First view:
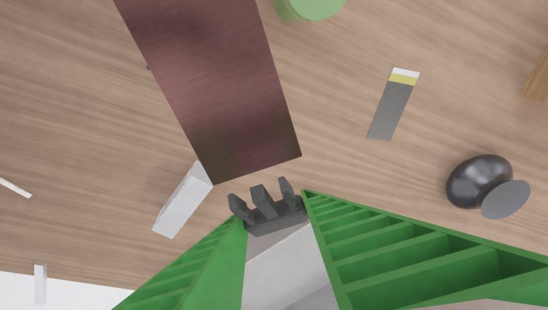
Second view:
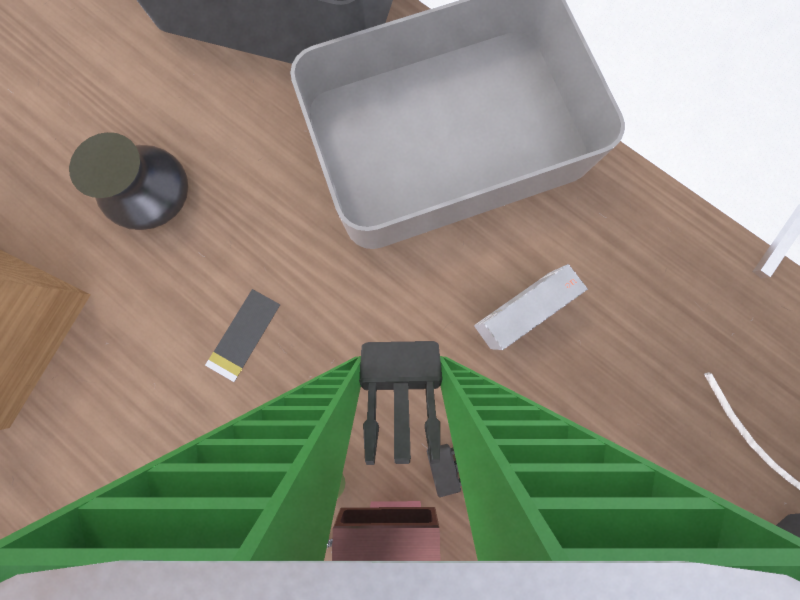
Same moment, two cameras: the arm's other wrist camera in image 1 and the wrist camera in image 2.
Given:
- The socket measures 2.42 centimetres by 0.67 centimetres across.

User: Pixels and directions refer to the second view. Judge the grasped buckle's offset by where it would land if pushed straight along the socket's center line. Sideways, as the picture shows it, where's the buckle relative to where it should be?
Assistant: Too far right

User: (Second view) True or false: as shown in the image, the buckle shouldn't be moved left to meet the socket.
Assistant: False

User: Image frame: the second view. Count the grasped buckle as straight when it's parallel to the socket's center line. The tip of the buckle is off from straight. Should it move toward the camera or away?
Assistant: away

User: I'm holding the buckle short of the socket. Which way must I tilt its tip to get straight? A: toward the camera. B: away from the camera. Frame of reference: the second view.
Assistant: B

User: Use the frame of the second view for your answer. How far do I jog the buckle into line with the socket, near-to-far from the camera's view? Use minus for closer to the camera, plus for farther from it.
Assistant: -3.2 mm
